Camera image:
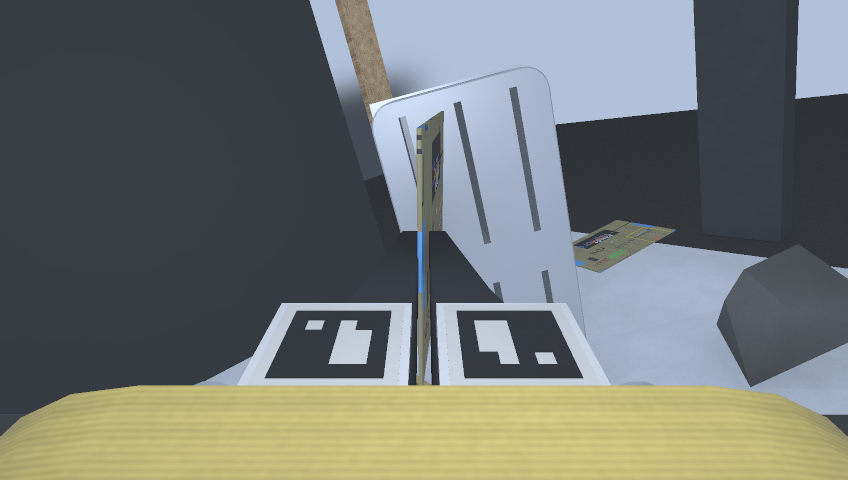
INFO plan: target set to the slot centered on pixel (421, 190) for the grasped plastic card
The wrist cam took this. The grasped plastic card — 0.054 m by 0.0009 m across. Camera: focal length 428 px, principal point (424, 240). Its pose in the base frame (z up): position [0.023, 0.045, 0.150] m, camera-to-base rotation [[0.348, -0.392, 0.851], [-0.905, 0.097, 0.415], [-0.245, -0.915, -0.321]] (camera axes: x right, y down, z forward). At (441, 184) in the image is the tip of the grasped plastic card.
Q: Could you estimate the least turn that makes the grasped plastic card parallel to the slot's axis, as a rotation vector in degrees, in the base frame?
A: [1, -2, 8]
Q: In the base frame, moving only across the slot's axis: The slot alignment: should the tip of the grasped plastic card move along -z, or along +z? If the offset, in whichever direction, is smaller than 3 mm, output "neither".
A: neither
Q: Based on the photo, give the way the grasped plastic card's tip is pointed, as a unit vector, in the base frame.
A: [0.96, 0.28, -0.03]
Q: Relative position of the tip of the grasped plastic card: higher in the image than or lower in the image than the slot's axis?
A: higher
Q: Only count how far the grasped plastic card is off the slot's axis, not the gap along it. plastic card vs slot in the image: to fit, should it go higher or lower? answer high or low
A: low
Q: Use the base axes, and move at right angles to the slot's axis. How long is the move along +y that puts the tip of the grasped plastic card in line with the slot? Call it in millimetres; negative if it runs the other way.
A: 7.5
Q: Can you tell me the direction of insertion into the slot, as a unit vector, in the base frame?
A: [0.91, 0.40, 0.00]
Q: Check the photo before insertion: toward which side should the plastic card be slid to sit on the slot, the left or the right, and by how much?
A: The left, 8.0 mm
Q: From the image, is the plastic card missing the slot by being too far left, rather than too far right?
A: No
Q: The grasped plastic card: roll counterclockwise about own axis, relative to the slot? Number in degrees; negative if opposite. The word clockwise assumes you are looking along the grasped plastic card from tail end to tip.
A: -14
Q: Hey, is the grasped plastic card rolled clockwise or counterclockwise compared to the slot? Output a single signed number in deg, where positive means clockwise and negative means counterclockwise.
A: 14
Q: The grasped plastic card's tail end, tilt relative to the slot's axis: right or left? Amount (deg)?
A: left, 8°
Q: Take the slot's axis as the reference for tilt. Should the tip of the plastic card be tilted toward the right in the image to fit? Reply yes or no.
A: no
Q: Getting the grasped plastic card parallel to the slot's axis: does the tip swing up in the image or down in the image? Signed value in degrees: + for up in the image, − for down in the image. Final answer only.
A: 0
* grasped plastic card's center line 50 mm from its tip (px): (432, 221)
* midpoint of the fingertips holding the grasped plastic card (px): (424, 237)
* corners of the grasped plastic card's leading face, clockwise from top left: (441, 114), (443, 114), (442, 247), (440, 247)
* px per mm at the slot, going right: 2.6
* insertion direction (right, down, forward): [-0.05, -0.32, 0.95]
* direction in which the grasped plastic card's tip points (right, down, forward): [0.09, -0.32, 0.94]
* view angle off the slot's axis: 12°
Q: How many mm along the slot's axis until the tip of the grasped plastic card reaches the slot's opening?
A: Unclear from nearly end-on: probably 0 to 12 mm. A side view would help.
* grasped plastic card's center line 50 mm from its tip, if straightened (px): (457, 221)
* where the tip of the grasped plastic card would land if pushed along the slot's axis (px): (441, 184)
